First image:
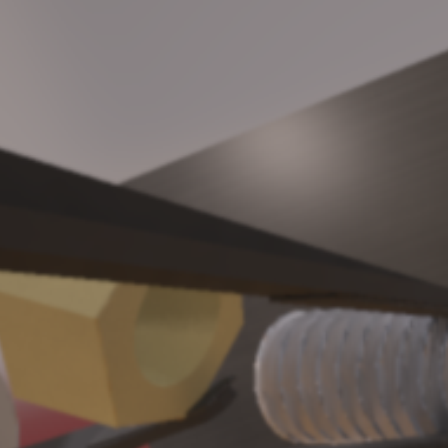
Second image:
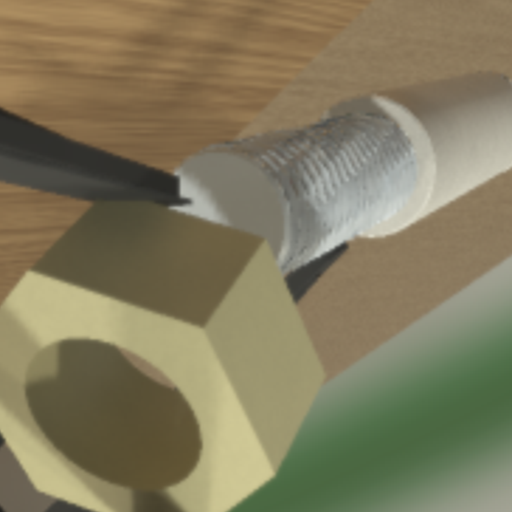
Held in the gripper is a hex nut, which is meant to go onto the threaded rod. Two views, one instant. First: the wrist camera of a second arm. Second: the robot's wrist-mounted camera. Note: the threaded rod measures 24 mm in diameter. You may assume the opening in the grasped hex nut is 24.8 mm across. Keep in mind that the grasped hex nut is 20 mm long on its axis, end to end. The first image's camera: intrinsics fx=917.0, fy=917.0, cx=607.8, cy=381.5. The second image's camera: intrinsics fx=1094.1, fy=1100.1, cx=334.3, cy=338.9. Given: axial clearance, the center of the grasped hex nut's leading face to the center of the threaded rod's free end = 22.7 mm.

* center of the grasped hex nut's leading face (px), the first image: (180, 320)
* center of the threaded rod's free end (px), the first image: (298, 377)
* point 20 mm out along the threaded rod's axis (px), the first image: (209, 378)
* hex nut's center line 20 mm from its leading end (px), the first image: (82, 293)
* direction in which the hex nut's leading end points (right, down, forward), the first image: [0.96, 0.26, -0.12]
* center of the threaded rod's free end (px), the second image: (221, 221)
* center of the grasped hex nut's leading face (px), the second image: (178, 325)
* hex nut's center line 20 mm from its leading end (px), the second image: (113, 415)
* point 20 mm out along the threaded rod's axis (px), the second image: (157, 246)
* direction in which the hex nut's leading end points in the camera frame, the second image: [0.31, -0.58, 0.75]
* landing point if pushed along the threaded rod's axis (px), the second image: (248, 288)
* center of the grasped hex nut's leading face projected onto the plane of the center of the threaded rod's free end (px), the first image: (281, 316)
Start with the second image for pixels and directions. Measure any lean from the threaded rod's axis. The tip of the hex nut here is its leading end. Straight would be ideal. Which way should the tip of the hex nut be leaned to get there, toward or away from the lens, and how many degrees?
Away from the lens, 7°
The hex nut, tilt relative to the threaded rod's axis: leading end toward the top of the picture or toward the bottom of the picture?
up
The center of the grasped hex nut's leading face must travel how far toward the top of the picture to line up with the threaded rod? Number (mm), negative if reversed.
11.3
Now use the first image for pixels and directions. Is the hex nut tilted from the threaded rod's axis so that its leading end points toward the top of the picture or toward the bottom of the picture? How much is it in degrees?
down, 16 degrees
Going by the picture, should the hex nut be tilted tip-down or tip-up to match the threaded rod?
tip-up
